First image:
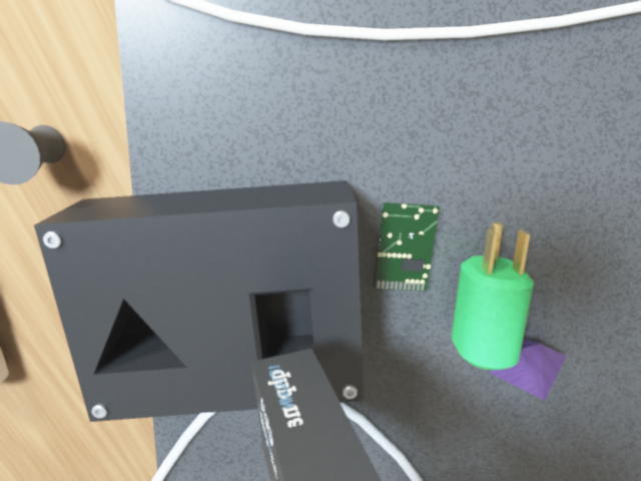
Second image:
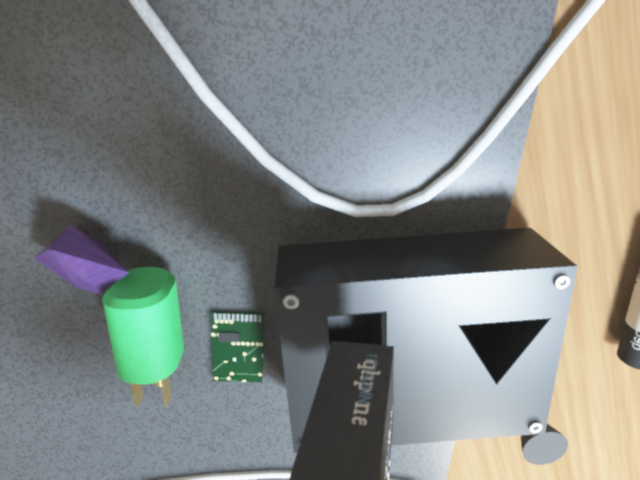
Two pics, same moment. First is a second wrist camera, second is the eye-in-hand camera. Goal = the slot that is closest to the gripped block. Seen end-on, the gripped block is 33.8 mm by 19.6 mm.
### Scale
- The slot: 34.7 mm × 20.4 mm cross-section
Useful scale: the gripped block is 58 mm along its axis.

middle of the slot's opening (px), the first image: (286, 336)
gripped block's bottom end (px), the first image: (286, 398)
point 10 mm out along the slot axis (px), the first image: (285, 351)
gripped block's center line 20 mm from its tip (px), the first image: (301, 441)
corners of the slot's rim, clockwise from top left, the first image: (253, 296), (309, 292), (316, 373), (263, 377)
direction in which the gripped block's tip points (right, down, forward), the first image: [-0.29, -0.30, 0.91]
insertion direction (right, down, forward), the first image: [-0.04, -0.33, 0.94]
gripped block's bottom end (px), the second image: (363, 384)
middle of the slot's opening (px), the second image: (356, 354)
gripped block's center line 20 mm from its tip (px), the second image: (354, 433)
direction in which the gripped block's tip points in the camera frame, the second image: [0.21, -0.41, 0.88]
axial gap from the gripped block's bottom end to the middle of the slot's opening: 25.7 mm
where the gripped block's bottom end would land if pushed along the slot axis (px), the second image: (354, 337)
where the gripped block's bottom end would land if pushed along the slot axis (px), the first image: (288, 354)
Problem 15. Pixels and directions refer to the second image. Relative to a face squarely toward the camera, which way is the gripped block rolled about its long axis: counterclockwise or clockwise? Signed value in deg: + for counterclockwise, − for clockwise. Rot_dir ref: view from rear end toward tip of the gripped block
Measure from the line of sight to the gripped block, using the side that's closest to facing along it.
+9
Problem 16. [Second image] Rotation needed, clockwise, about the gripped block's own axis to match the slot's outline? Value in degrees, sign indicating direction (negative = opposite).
0
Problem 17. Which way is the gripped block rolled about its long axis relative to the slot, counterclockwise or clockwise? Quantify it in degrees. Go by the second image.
0°
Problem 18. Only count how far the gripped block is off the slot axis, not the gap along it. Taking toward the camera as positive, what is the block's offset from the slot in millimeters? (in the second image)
8.1 mm
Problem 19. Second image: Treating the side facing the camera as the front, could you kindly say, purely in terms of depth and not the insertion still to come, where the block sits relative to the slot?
In front of it
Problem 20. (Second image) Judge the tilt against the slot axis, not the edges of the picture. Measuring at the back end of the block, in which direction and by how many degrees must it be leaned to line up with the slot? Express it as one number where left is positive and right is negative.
-15°
